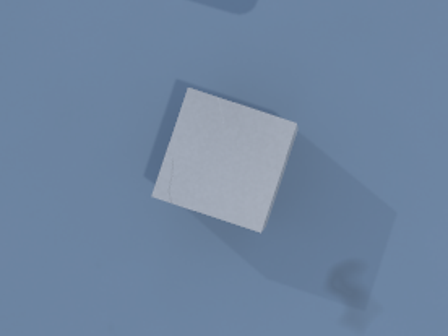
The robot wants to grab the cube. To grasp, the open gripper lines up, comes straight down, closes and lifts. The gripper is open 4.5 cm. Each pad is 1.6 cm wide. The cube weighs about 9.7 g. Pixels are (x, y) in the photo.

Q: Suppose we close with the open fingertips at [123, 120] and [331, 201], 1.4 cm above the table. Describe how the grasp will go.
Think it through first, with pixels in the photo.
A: Way in: clear.
The fingers overlap it by 0.8 cm from their tips.
Width at the pads: 2.1 cm
Once gripped, the pads press on it head-on.
Weight: about 9.7 g
Center of mass: [229, 161], 0.0 cm horizontally from the middle of where it's gripped
The pads can hold that.
Answer: It's held firmly, and lifts cleanly.
